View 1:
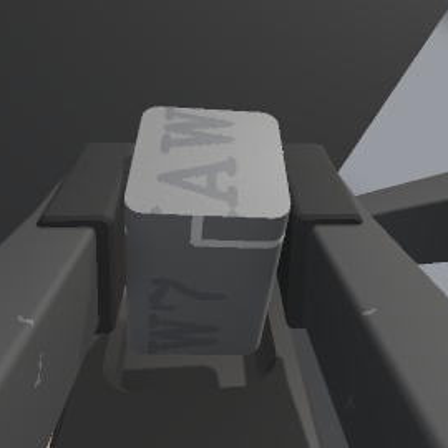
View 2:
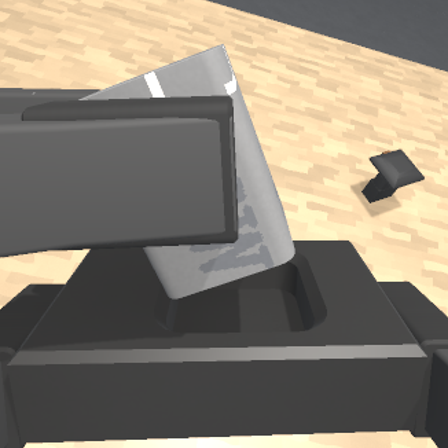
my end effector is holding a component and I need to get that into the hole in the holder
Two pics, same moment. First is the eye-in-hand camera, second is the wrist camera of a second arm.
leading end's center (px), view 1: [196, 290]
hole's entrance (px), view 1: [192, 322]
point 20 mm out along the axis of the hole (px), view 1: [193, 226]
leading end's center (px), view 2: [231, 246]
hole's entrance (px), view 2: [239, 282]
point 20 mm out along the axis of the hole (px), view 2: [242, 184]
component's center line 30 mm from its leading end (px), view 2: [165, 93]
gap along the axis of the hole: 8.0 mm
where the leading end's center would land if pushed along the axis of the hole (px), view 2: [230, 284]
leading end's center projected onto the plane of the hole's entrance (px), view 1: [196, 329]
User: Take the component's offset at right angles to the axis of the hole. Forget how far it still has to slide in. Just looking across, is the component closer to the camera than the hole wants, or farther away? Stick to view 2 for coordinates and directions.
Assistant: closer
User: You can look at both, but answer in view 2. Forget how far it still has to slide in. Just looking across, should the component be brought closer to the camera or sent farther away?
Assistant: farther away
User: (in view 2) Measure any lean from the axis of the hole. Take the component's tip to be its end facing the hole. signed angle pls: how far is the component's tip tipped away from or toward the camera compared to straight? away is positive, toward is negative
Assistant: +3°
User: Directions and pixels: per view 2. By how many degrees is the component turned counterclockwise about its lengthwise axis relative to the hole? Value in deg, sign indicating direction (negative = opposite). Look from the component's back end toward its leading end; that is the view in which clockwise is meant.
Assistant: -1
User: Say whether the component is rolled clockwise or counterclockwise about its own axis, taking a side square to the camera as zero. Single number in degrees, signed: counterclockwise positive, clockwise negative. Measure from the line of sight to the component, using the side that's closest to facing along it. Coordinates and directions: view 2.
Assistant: -12
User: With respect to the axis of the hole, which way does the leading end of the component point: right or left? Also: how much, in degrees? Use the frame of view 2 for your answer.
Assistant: right, 21°
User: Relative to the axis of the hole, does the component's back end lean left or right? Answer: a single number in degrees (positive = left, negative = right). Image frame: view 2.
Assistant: +21
